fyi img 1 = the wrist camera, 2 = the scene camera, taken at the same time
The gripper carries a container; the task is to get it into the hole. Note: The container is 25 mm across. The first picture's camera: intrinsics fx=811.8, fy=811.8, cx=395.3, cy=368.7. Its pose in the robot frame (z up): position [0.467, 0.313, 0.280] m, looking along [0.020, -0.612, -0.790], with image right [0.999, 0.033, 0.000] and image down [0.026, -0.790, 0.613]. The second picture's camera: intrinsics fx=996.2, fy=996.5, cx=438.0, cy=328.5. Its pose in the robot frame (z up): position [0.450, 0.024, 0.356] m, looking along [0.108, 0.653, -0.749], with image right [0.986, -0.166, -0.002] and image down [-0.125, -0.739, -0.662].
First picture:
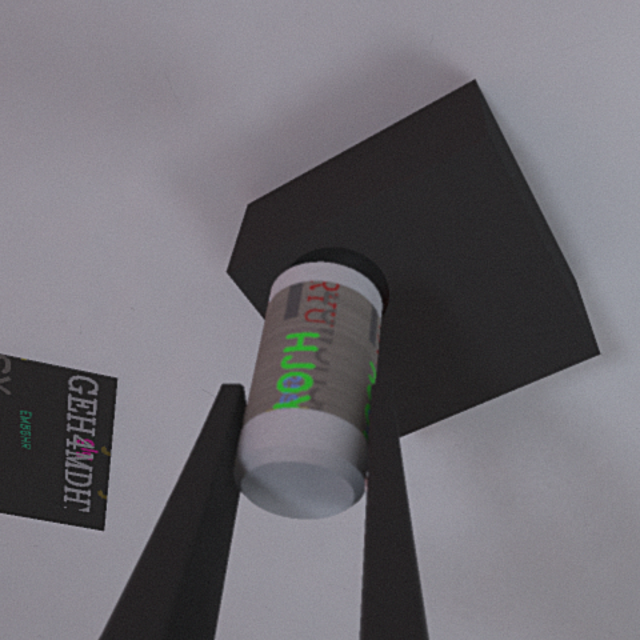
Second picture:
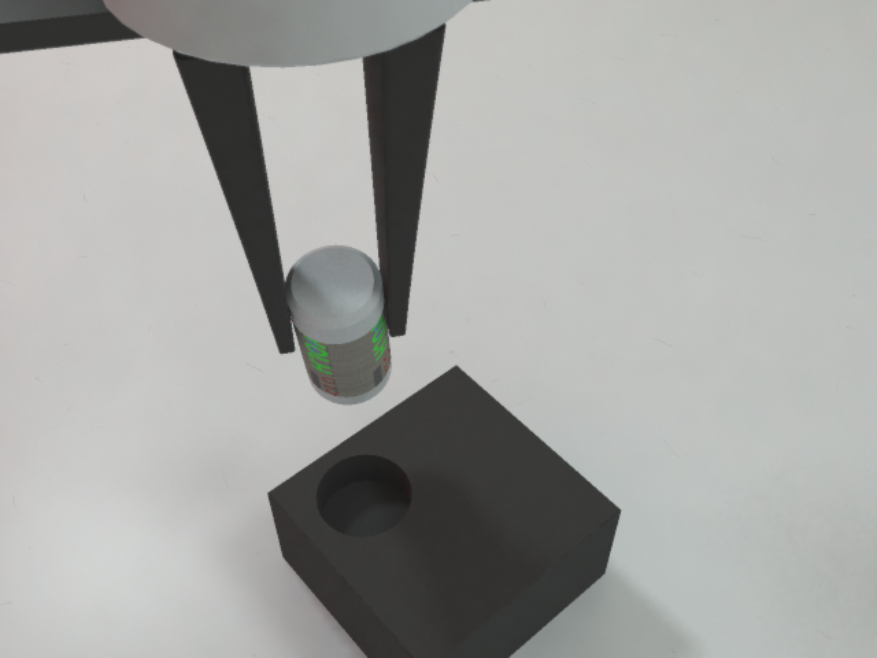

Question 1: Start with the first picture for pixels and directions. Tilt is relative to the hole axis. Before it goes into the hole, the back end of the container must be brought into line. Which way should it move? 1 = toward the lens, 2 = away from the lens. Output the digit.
1
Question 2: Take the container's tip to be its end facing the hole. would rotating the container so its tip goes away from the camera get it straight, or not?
yes
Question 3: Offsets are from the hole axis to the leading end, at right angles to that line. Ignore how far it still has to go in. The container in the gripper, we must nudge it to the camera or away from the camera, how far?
Away from the camera, 21.7 mm.
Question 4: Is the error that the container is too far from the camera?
No
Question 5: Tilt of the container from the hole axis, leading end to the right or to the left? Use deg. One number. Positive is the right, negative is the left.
1
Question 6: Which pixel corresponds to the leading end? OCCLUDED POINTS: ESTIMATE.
(327, 296)
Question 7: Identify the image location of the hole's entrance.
(335, 294)
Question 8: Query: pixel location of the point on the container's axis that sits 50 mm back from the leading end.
(298, 488)
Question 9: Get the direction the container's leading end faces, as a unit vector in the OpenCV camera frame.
[0.05, -0.77, 0.63]
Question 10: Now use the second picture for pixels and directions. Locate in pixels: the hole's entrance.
(364, 494)
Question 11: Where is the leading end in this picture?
(350, 369)
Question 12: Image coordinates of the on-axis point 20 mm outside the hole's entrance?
(360, 458)
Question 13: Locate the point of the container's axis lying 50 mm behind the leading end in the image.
(332, 283)
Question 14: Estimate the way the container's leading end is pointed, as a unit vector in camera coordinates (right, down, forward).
[0.01, 0.47, 0.88]
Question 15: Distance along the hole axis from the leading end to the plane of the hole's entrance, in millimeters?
35.1 mm
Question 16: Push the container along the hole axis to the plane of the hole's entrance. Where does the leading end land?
(357, 437)
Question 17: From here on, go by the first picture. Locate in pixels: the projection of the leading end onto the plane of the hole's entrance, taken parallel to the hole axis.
(336, 223)
